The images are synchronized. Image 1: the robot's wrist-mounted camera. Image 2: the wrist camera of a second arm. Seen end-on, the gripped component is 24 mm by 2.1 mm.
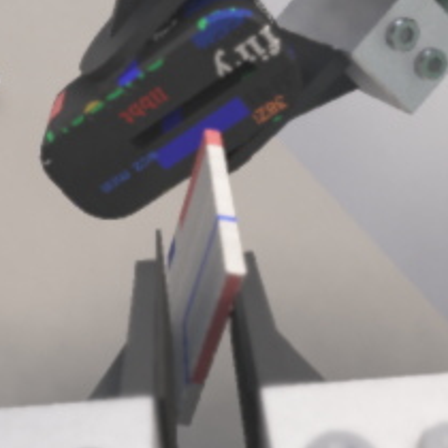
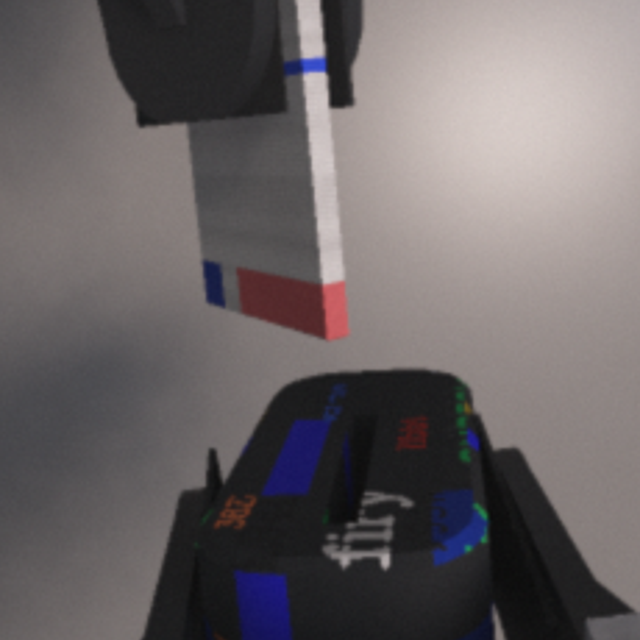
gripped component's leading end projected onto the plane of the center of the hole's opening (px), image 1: [188, 158]
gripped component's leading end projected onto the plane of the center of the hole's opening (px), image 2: [281, 436]
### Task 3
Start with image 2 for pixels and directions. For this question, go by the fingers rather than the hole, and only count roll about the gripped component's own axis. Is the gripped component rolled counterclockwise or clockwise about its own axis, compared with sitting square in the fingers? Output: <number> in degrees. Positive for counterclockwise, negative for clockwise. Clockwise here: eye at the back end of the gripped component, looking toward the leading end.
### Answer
-19
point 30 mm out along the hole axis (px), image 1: [205, 210]
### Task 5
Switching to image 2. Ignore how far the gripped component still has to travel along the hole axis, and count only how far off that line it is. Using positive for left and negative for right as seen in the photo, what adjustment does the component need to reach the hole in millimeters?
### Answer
-6.5 mm
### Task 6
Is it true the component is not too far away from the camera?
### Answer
No
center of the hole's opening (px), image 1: [192, 105]
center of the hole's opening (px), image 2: [354, 460]
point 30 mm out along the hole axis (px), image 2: [324, 114]
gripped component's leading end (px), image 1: [191, 196]
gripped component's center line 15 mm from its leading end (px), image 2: [253, 158]
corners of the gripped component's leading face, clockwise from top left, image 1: [205, 128], [218, 131], [179, 258], [167, 255]
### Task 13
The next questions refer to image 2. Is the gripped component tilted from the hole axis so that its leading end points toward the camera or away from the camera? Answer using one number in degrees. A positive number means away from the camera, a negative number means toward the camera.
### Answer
0
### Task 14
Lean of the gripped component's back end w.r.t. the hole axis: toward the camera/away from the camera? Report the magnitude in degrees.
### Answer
0°
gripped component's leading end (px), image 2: [269, 318]
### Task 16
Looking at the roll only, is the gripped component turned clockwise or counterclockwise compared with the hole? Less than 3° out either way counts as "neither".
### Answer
counterclockwise
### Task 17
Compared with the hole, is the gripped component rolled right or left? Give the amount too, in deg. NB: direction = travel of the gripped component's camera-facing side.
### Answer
right, 39°
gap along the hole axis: 11.6 mm
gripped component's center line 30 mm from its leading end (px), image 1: [205, 340]
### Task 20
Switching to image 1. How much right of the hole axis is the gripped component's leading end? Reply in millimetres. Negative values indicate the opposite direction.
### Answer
-1.7
